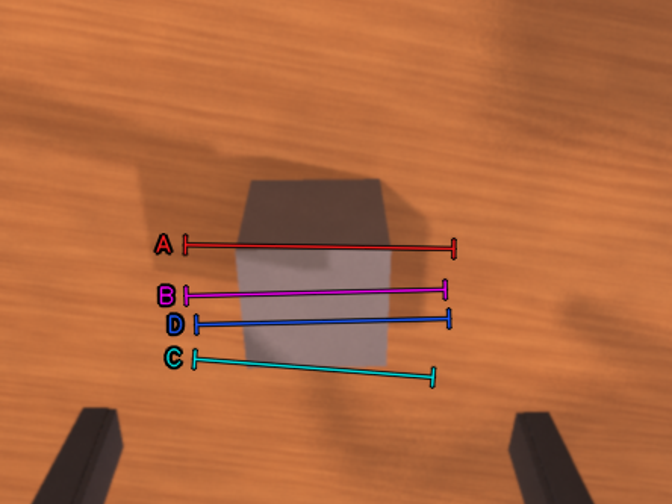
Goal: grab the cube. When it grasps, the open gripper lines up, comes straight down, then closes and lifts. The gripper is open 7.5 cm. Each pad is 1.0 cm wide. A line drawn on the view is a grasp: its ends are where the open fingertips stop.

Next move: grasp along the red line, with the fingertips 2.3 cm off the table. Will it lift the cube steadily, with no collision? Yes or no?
Yes
